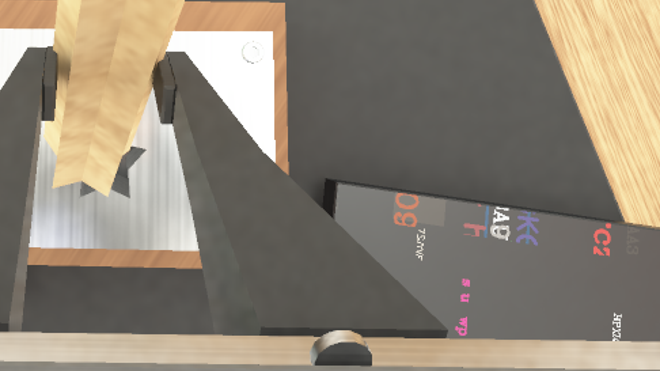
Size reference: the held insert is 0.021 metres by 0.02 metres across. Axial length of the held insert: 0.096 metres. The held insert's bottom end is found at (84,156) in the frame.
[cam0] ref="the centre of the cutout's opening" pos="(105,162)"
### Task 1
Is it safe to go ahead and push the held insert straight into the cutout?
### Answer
Not yet. Tilt the held insert's tail end 8 degrees to the left and 26 degrees toward the bottom of the picture, pivoting on its leading end. Twist it 7 degrees anticlockwise, as seen from its tail end. Move the held insert 5 mm to the right and 3 mm toward the bottom of the picture. Then slide it straight in.
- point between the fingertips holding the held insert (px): (105,64)
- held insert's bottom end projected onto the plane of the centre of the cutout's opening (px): (87,152)
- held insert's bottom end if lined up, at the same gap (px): (104,167)
